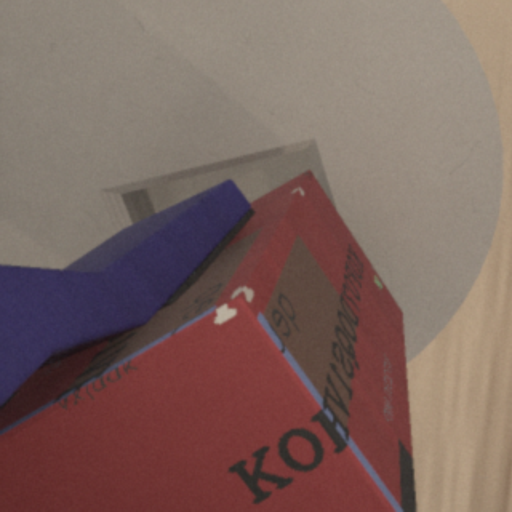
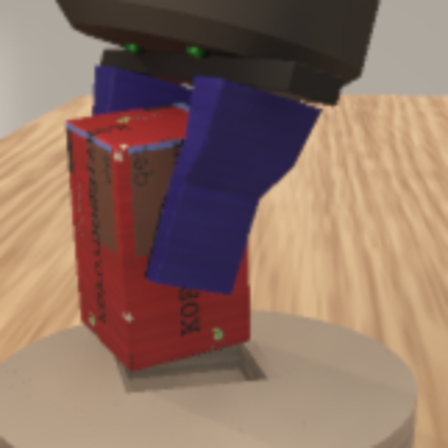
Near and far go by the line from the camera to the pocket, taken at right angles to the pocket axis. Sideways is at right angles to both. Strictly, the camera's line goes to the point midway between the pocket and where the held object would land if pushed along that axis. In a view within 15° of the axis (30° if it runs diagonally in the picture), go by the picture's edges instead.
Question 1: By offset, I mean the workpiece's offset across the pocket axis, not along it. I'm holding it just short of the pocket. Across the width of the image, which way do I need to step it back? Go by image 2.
To the right.
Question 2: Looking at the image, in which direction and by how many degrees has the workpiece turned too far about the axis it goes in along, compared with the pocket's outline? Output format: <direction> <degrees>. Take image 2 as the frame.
counterclockwise 16
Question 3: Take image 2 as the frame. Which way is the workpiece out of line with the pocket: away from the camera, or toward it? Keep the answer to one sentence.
It is out of line away from the camera.
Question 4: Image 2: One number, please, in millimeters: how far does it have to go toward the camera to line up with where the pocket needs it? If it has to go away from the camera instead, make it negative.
+5 mm
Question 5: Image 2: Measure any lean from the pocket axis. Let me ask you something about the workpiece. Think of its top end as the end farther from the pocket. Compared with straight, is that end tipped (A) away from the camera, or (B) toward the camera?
B
